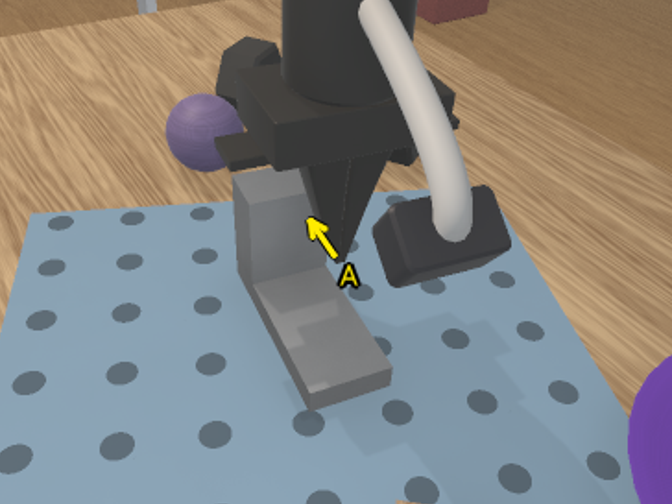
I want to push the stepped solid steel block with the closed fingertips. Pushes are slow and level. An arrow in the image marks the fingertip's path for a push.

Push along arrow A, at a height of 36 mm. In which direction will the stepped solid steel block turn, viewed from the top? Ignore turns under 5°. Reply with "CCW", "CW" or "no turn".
CCW
